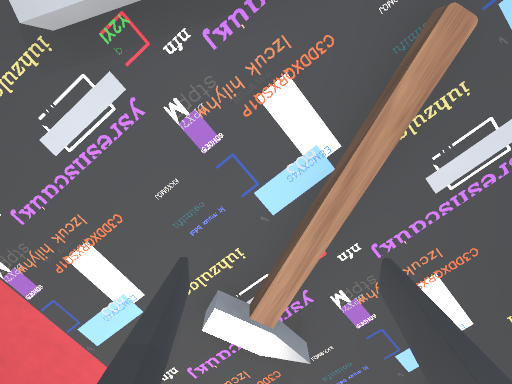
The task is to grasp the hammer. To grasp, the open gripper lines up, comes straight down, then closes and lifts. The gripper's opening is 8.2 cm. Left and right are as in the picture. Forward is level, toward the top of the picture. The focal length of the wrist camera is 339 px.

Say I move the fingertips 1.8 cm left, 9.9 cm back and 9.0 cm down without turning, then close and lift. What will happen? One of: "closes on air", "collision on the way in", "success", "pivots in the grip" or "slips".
success
